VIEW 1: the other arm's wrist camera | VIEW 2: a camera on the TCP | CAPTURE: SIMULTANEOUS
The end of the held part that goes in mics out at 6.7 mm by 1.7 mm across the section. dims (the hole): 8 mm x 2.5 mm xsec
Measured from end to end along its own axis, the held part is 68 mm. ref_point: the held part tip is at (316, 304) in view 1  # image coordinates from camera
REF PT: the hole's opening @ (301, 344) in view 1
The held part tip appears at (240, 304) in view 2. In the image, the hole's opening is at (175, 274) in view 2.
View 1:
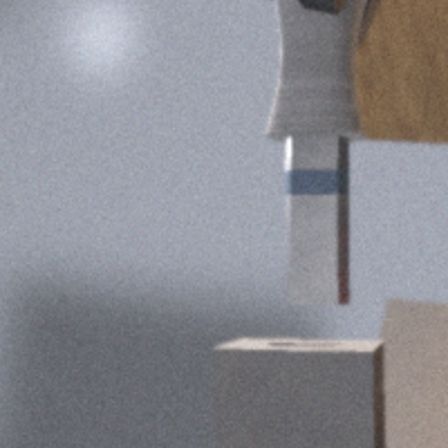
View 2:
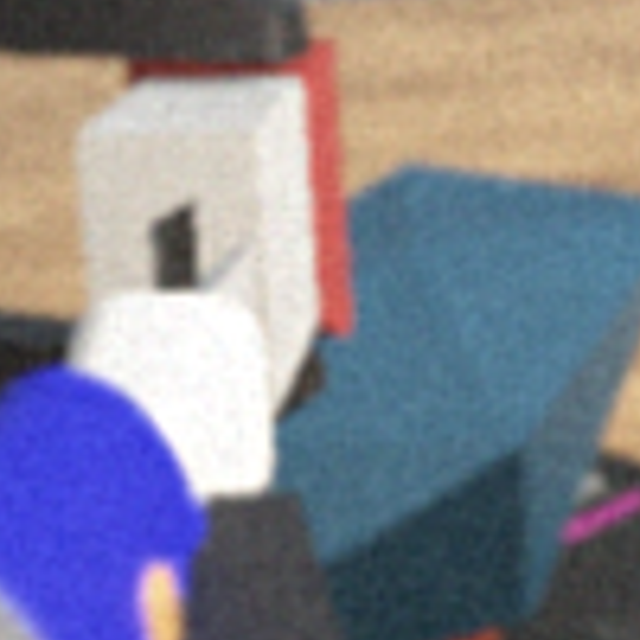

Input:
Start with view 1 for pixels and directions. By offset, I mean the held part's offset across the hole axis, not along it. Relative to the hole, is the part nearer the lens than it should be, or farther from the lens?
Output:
Farther
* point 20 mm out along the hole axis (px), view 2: (88, 389)
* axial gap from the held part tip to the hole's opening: 3.7 mm
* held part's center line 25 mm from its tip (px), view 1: (318, 59)
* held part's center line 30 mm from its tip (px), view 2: (95, 515)
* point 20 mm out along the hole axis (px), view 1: (302, 136)
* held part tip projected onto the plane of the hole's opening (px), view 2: (251, 286)
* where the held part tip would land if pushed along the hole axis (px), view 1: (316, 341)
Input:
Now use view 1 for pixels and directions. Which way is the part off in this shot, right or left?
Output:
It's off to the right.
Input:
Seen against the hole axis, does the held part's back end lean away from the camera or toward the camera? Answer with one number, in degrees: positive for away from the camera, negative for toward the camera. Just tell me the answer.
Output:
-1
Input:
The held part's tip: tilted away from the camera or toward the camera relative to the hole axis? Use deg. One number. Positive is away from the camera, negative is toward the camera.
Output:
1
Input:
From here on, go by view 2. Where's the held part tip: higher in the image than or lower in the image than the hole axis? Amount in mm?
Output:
lower, 0.5 mm
